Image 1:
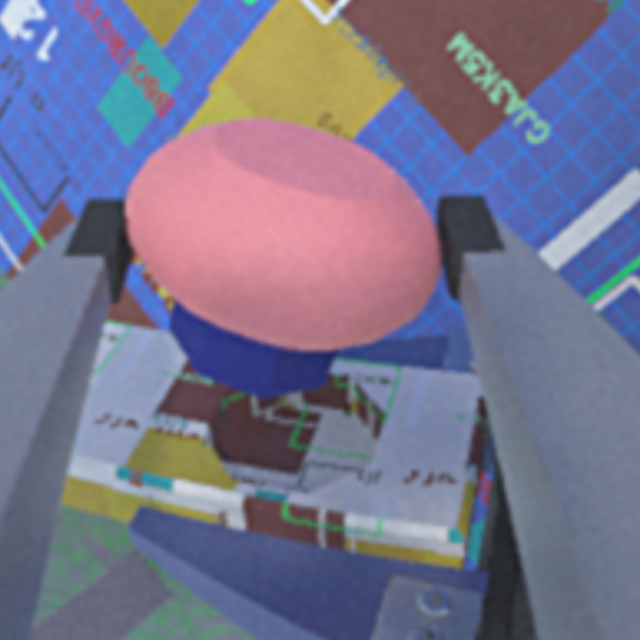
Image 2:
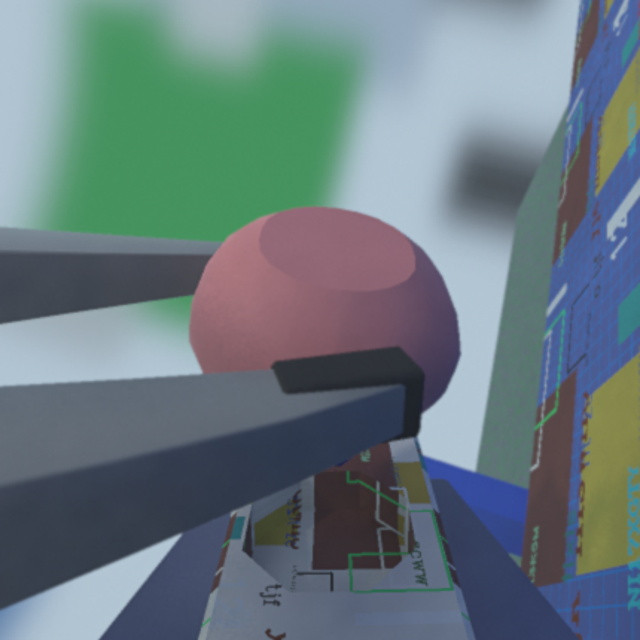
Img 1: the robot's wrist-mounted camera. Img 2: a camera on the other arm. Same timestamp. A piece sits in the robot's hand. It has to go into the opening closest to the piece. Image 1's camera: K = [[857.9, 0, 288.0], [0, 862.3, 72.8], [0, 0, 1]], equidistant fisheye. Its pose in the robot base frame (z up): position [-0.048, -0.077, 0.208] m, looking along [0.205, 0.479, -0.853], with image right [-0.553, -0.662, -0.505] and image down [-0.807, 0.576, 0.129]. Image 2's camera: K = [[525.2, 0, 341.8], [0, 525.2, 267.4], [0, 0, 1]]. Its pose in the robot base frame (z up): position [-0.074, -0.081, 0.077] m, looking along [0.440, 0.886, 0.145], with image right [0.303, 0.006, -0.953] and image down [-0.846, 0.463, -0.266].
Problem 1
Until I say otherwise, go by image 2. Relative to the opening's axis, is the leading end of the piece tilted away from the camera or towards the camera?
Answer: away
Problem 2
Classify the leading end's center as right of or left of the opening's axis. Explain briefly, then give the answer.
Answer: Leading end at [311, 408], opening at [329, 522]
Gap along the axis ≈ 22.9 mm
Pushed straight in, it lands at [313, 505]
Its miss has a component of 16.1 px left
Scale that way ≈ 4.8 px/mm
Offset = 16.1 / 4.8 = 3.4 mm
=> left
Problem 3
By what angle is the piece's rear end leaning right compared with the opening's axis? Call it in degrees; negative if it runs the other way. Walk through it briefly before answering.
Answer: Leading end at [311, 408]
30 mm back along its center line: [331, 282]
If it were straight, that would be at [308, 264]
The difference has a component of 23.1 px right
At about 5.51 px/mm, that's 23.1 / 5.51 = 4.2 mm
Its rear end leans asin(4.2 / 30) = 8° that way, so its leading end points left
=> 8
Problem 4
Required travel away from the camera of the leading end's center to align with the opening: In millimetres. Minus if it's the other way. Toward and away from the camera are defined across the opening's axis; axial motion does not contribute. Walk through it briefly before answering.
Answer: Image 2: leading end at [311, 408], opening at [329, 522]
Image 1: leading end at [253, 344], opening at [295, 425]
Let g be the gap along the axis, d the offset away from image 2's camera, and s the offset to the right in image 2
s ≈ -3.4 mm
In image 2 it looks 20.9 mm out along the axis: 0.76 g + 0.64 d + 0.01 s = 20.9
In image 1 it looks -6.1 mm across the axis (right is positive): -0.95 d + 0.31 s = -6.1
Solving: g = 23.1 mm, d = 5.3 mm
=> -5.3
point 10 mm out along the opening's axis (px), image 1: [291, 389]
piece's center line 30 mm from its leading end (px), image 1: [292, 199]
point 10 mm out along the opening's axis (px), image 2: [329, 479]
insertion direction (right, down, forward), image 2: [0.01, 0.97, 0.25]
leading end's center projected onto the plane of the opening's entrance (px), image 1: [264, 433]
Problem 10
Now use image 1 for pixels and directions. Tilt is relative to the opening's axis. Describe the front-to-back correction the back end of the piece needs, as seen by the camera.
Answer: Leaning toward the camera
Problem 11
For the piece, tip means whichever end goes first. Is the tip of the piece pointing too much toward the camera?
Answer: Yes
